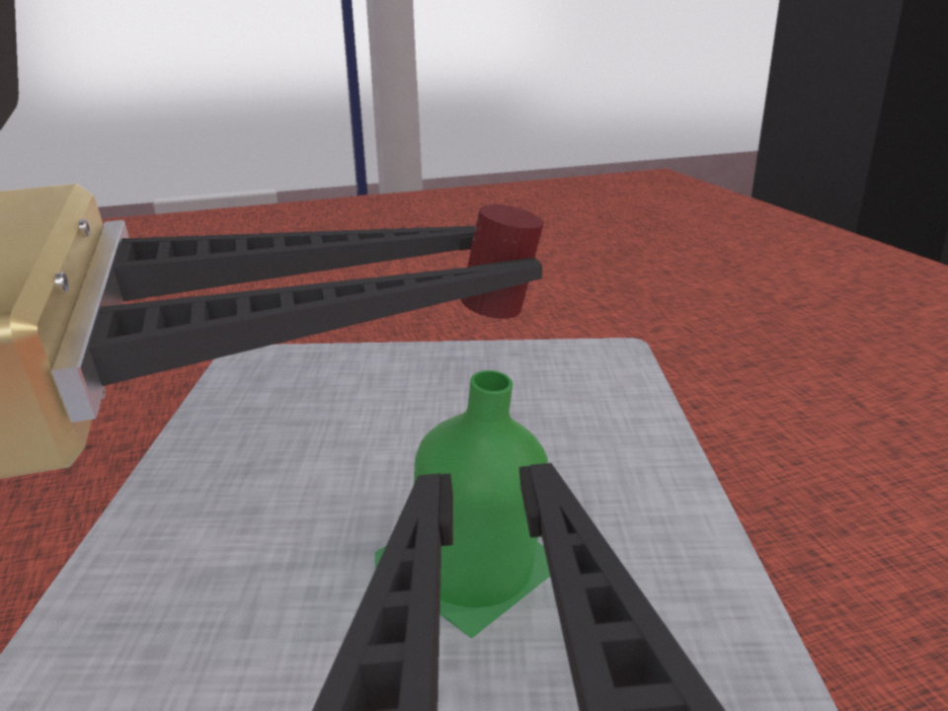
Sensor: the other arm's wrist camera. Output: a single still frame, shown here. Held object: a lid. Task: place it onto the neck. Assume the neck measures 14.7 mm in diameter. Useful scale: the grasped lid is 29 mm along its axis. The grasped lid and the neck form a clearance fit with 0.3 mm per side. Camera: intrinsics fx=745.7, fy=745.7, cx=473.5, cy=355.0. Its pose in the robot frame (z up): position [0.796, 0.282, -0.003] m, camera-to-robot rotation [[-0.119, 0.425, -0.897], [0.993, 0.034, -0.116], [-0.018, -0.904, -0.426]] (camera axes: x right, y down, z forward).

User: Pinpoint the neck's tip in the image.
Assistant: (491, 381)
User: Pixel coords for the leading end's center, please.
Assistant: (490, 304)
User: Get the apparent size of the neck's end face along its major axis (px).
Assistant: 43 px
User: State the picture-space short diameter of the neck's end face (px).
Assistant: 23 px
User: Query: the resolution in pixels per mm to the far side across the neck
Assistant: 1.6
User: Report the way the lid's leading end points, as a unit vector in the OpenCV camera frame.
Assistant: [-0.20, 0.86, 0.47]
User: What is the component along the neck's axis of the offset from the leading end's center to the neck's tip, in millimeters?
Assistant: 31.6 mm
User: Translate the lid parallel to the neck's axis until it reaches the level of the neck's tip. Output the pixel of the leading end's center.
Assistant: (481, 388)
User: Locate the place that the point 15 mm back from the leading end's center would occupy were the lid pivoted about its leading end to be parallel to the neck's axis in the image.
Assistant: (495, 260)
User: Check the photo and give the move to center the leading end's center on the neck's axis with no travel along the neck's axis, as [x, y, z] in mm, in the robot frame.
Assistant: [-5.3, 2.7, 0.2]
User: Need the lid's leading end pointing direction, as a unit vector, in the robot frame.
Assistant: [-0.03, -0.22, -0.97]
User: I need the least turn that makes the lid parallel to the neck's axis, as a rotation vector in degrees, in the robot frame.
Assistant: [6, 3, -1]
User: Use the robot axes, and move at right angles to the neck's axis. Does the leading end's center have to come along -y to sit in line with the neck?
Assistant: No
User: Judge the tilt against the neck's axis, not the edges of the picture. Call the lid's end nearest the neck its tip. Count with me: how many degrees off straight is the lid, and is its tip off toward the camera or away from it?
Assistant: 3 degrees, toward the camera.
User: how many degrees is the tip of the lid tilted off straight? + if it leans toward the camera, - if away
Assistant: +3°
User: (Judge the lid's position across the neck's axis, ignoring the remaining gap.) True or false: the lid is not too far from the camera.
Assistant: True
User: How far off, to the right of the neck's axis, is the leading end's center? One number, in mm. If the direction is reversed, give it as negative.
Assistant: -3.0
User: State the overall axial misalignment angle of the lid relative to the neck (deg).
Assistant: 7°
